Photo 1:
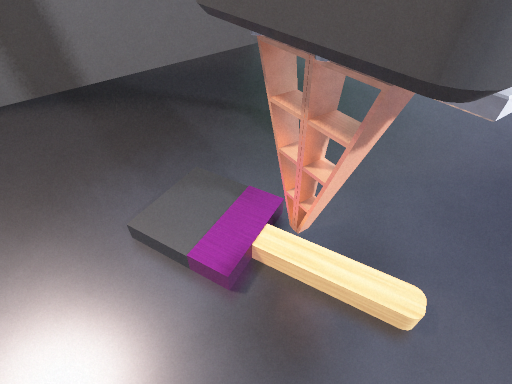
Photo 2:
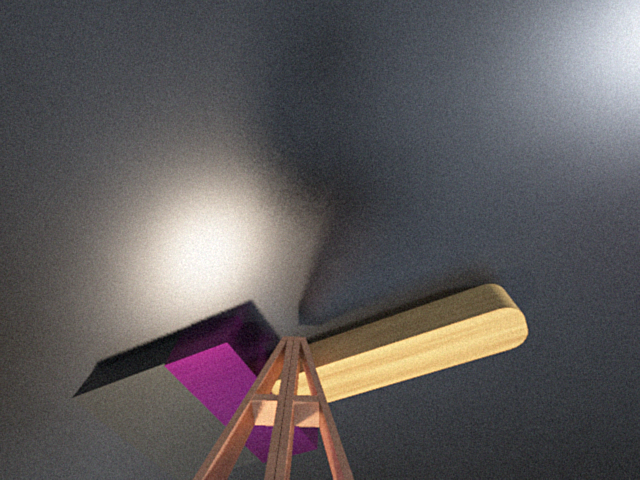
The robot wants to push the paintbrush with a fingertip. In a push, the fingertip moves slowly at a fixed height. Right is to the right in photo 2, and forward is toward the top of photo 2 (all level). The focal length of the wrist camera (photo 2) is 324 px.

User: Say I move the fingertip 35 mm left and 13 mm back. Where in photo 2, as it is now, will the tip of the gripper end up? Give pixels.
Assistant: (198, 370)

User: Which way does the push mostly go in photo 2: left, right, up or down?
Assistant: left

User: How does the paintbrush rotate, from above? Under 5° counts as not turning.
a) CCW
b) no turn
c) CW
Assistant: a
